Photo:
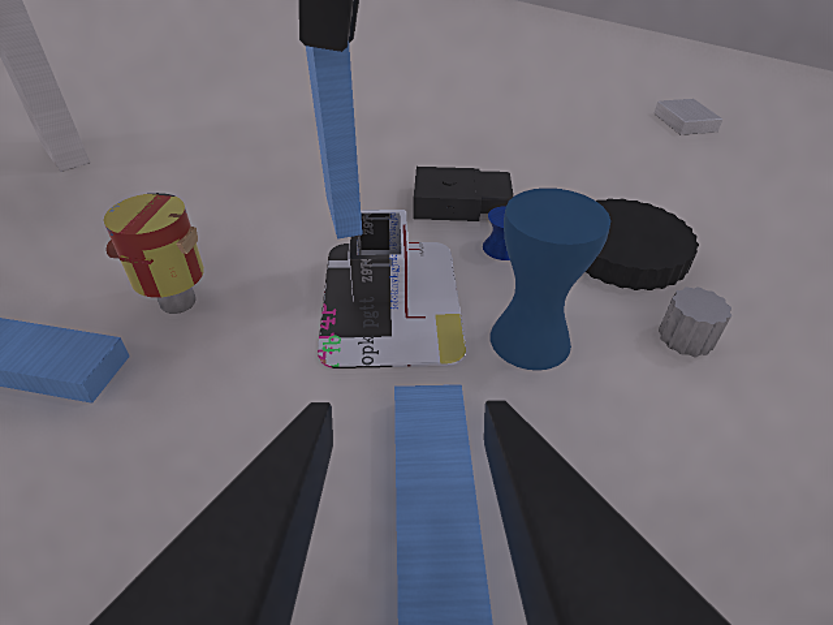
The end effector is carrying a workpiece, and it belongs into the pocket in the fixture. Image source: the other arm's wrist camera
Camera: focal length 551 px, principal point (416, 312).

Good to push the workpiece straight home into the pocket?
Not yet. Swing the workpiece's upper end 14 degrees farther from the camera, pivoting on its leading end. Twist it 13 degrees clockwise, as seen from its upper end. Shift the workpiece 14.3 mm right and 3.0 mm closer to the camera. Then slide it straight in.
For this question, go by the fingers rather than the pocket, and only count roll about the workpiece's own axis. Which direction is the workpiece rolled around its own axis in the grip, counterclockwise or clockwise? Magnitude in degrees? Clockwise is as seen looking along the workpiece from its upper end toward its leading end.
14 degrees counterclockwise
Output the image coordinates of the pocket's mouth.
(379, 232)
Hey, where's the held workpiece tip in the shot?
(344, 216)
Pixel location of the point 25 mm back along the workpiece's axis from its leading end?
(339, 171)
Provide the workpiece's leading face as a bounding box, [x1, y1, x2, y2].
[326, 195, 362, 239]
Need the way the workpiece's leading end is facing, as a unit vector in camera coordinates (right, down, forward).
[-0.04, 0.55, 0.83]
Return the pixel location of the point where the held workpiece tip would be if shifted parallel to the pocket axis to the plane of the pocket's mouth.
(345, 230)
